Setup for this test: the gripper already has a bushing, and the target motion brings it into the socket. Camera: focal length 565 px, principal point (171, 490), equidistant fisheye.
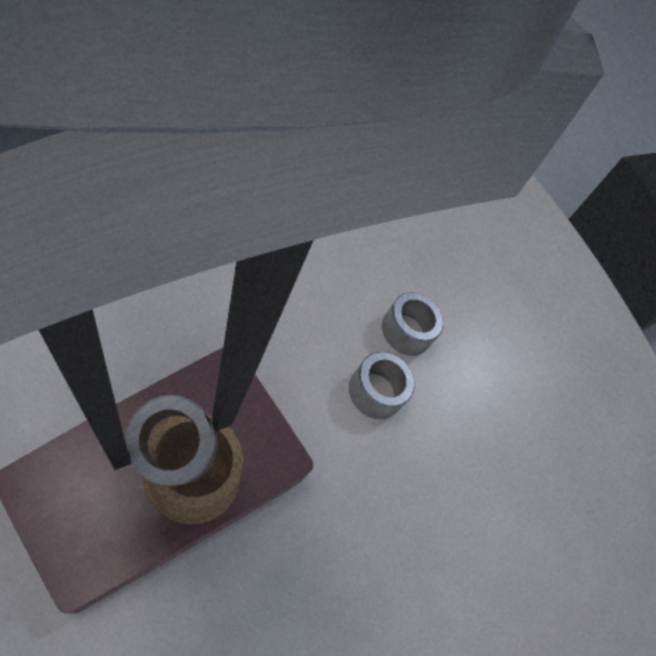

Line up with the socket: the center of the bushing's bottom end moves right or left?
Right
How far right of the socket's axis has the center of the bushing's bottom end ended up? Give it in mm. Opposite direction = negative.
-7.1
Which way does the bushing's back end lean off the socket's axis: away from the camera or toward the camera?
Toward
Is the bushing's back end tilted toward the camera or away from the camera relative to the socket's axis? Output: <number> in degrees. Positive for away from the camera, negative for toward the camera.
-14
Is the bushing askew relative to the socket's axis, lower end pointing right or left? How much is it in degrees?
Right, 7°
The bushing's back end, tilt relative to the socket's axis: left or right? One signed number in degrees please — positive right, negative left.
-7
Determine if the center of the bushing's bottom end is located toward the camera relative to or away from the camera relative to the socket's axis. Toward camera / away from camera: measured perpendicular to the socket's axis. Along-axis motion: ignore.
Away
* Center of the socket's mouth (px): (193, 458)
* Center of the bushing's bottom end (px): (175, 443)
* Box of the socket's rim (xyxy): [154, 421, 233, 496]
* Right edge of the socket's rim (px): (233, 461)
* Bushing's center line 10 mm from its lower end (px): (172, 441)
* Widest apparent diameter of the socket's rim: 79 px
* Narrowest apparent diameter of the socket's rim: 75 px
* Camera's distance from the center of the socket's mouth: 21.5 cm
